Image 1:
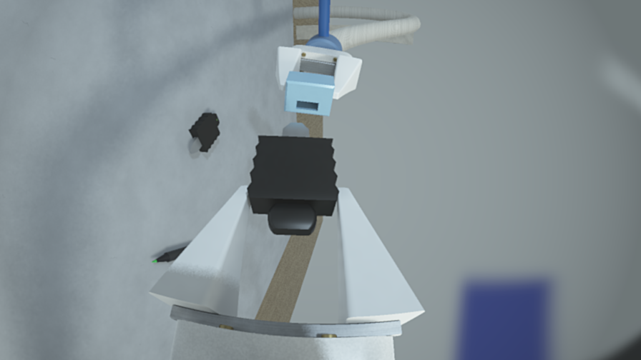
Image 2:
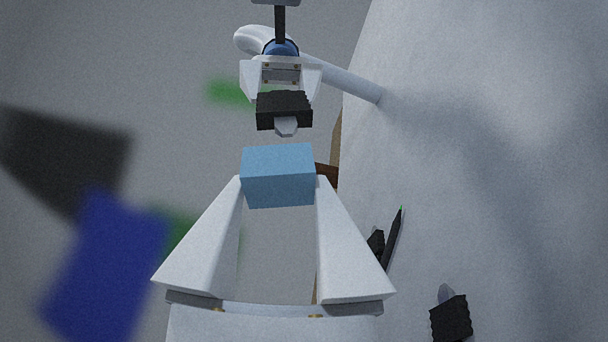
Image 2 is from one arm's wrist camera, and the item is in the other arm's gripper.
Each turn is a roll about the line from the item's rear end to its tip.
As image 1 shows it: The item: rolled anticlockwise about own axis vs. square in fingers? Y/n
no

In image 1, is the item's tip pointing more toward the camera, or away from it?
away

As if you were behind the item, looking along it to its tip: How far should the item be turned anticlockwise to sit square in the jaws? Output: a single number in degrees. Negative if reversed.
5
